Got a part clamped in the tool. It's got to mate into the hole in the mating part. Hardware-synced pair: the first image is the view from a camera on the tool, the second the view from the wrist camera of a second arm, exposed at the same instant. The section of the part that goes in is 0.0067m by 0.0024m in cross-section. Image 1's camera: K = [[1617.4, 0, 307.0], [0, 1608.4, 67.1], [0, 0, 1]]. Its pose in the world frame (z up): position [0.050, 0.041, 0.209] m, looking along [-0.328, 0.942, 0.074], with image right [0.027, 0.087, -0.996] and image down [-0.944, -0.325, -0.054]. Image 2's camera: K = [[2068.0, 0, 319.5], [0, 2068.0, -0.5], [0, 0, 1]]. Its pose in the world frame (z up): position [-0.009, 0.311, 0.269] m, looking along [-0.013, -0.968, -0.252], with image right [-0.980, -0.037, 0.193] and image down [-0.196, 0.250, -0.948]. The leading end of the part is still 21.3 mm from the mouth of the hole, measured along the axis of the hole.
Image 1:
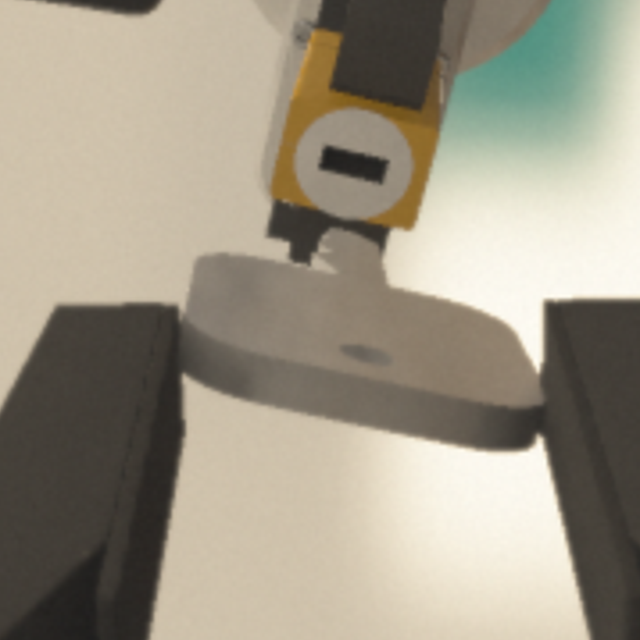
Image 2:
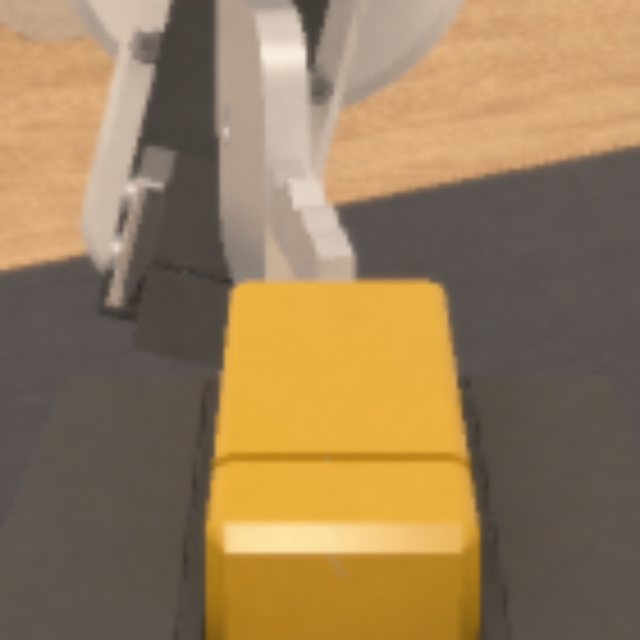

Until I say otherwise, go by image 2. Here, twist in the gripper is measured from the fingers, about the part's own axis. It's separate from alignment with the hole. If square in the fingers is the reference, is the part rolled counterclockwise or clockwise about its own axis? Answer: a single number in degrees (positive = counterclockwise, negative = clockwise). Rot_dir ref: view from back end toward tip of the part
-14
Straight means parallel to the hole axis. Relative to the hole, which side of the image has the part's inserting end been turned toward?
Right
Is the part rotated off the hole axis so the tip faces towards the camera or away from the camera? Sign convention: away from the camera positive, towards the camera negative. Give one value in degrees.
-4
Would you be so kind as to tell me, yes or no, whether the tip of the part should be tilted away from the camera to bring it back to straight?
Yes
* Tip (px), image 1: [339, 242]
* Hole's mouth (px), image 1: [353, 164]
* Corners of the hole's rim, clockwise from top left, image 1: [323, 143], [389, 159], [383, 184], [317, 168]
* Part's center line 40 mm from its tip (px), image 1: [361, 374]
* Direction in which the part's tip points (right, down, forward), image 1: [-0.02, -0.13, 0.99]
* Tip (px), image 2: [336, 271]
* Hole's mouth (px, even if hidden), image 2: [337, 414]
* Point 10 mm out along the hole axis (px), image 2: [336, 342]
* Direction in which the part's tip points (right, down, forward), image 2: [0.18, 0.19, -0.96]
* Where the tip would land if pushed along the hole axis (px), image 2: [339, 413]
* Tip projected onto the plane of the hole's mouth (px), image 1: [352, 165]
